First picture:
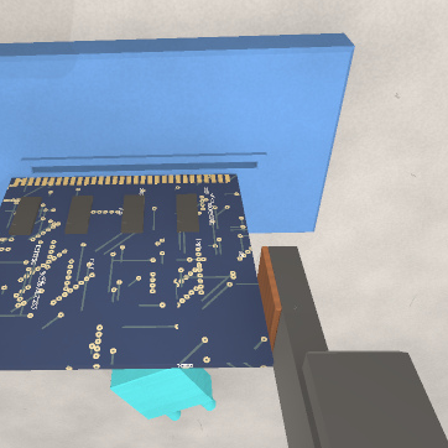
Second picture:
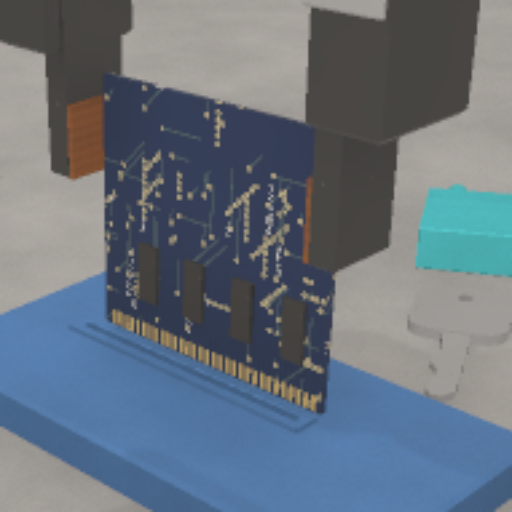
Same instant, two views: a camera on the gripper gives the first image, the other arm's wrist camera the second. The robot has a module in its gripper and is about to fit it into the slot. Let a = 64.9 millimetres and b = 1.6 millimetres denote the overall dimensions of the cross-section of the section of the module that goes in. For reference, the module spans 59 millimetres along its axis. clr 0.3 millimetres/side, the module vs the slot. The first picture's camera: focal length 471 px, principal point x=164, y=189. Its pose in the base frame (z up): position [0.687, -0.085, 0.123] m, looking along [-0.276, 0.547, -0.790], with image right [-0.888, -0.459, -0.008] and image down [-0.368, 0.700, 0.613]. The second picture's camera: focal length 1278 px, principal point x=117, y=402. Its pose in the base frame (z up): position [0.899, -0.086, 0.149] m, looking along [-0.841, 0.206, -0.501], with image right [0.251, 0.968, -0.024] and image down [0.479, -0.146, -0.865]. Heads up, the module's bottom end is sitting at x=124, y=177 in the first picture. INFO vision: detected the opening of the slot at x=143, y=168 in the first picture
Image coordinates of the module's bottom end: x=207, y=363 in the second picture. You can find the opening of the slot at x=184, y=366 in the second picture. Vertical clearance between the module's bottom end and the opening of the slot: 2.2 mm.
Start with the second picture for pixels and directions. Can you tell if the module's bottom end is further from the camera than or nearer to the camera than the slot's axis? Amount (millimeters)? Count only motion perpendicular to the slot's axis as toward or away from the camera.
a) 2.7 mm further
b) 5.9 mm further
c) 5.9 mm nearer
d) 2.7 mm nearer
d
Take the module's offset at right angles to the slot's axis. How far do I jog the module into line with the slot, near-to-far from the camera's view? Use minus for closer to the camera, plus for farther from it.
+2.7 mm
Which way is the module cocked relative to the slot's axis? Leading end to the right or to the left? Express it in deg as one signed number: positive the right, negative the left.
-1
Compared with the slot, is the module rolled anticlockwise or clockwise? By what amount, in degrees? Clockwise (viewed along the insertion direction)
1° clockwise
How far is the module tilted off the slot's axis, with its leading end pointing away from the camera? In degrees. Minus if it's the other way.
-2
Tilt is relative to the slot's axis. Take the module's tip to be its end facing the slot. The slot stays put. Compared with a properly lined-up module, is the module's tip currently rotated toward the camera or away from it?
The tip is rotated 2° toward the camera.
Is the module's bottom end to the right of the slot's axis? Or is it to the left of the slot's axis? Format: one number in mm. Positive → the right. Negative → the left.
5.2
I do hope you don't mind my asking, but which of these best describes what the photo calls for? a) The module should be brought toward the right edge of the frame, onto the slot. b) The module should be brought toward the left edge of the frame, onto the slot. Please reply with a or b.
b
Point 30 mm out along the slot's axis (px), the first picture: x=138, y=240
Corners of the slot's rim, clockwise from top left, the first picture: x=33, y=167, x=254, y=162, x=254, y=168, x=35, y=173
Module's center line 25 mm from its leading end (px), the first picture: x=117, y=239
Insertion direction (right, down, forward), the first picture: [0.01, -0.61, 0.79]
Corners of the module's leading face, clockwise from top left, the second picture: x=109, y=322, x=114, y=320, x=320, y=411, x=315, y=413
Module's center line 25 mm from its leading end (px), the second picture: x=210, y=259
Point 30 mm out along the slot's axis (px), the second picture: x=184, y=243
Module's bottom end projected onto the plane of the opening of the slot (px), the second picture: x=207, y=372
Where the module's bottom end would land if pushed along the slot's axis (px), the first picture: x=124, y=173
